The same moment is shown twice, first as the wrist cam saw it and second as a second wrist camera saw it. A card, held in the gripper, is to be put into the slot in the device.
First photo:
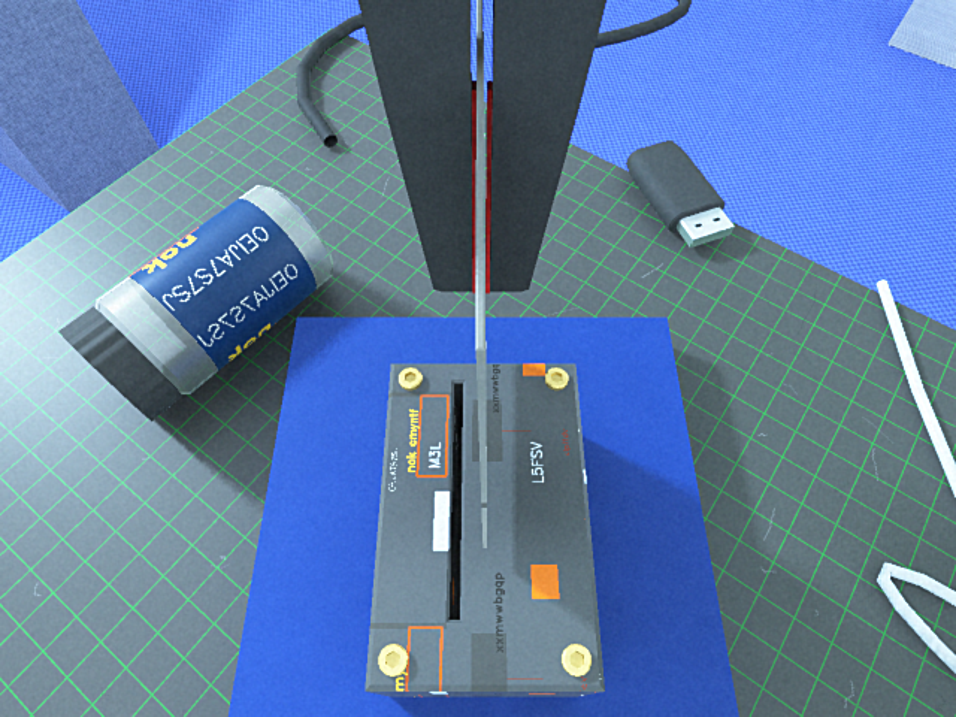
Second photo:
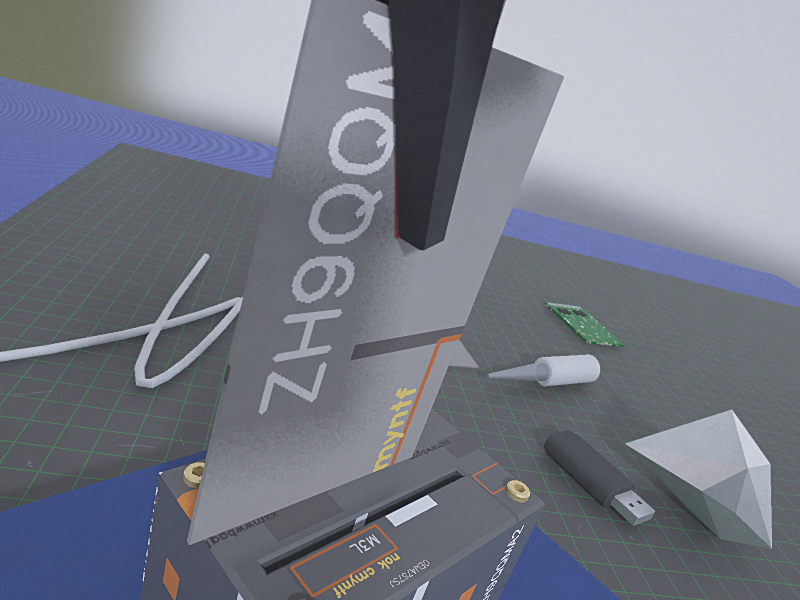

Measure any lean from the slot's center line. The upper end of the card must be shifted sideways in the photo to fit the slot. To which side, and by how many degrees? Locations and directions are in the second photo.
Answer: Left, 1.6°
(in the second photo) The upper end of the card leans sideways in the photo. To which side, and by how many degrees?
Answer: Right, 1.6°
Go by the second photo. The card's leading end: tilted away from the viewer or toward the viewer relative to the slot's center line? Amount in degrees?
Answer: Toward, 0.6°
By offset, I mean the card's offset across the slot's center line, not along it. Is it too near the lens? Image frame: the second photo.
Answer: Yes
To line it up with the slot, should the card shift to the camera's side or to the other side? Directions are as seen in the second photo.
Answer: the other side
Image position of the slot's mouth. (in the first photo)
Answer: (456, 489)
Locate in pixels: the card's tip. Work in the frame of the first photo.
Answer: (484, 428)
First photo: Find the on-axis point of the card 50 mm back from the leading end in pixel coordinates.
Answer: (482, 311)
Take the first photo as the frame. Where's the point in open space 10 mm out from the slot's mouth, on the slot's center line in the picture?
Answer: (455, 474)
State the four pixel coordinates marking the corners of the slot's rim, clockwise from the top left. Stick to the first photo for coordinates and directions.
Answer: (454, 382), (463, 382), (460, 618), (449, 618)
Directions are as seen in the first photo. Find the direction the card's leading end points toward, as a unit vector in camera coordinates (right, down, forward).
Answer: [0.01, 0.47, 0.88]
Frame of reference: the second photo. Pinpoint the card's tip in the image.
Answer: (317, 493)
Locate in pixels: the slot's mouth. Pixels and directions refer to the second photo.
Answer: (378, 511)
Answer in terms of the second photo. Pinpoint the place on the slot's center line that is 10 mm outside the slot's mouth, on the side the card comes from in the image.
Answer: (391, 474)
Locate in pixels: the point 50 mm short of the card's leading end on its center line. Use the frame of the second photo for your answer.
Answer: (393, 265)
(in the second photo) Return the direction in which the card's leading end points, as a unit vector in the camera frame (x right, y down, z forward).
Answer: [-0.30, 0.87, 0.38]
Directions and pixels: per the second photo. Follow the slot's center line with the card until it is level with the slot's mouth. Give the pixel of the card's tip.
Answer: (311, 512)
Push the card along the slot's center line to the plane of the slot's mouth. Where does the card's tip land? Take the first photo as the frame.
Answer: (484, 437)
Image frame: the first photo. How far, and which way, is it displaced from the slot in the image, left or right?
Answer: 7 mm right
